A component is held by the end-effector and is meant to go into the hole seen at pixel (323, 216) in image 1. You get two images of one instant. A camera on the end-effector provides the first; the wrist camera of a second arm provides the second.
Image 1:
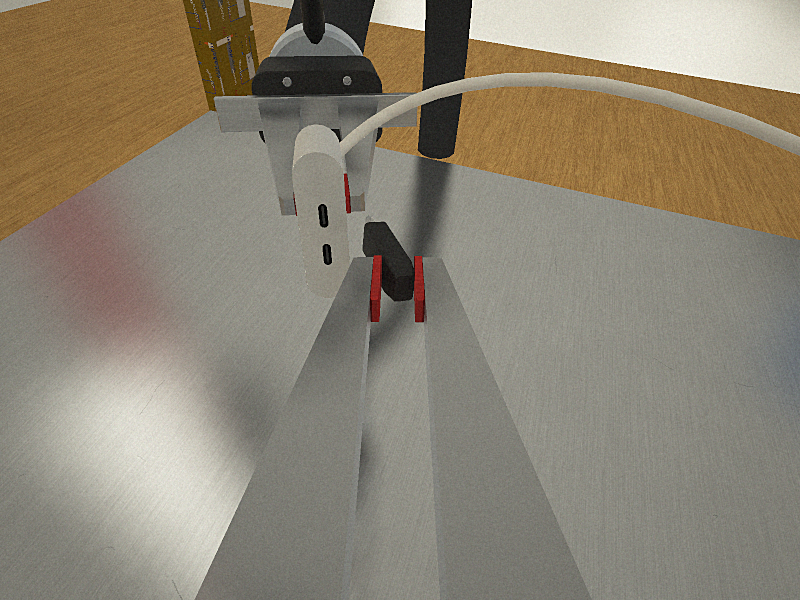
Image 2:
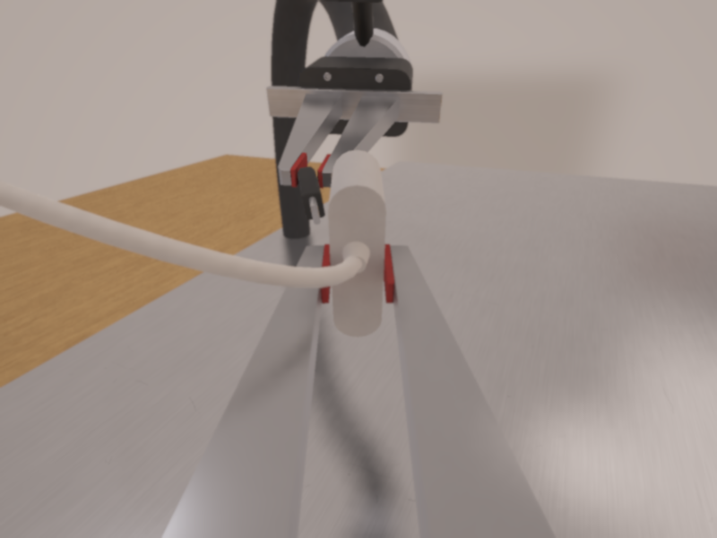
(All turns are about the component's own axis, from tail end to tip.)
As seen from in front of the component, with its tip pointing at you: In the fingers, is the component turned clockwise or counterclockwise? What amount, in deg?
7 degrees counterclockwise

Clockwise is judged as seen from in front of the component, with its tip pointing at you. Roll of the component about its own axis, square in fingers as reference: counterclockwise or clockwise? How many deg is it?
7 degrees counterclockwise
